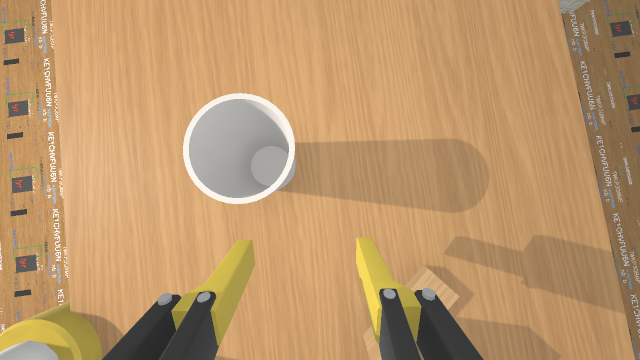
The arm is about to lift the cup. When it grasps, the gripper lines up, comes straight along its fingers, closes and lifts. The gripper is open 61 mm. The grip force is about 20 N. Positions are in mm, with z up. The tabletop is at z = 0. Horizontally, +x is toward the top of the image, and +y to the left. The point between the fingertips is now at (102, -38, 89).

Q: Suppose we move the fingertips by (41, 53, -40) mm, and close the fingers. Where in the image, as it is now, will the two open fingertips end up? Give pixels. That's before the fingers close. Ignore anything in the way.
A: (203, 185) and (280, 184)

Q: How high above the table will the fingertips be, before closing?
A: 49 mm

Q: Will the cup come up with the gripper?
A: No

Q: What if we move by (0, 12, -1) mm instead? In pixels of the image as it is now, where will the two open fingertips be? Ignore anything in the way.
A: (235, 251) and (336, 249)

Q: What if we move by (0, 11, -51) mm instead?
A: (258, 236) and (332, 234)

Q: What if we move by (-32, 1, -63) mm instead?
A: (273, 270) and (344, 269)

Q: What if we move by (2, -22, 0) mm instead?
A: (290, 249) and (392, 247)
